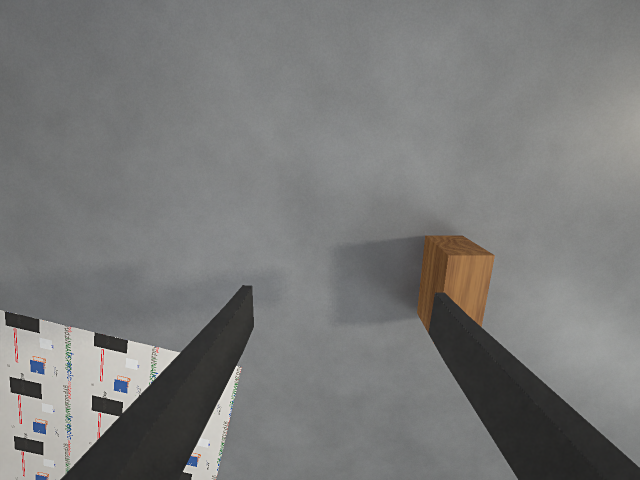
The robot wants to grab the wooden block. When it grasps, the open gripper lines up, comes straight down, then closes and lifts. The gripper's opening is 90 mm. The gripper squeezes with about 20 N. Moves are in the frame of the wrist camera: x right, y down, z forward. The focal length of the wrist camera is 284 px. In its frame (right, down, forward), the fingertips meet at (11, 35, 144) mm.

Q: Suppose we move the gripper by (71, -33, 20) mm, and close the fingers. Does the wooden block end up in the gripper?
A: Yes
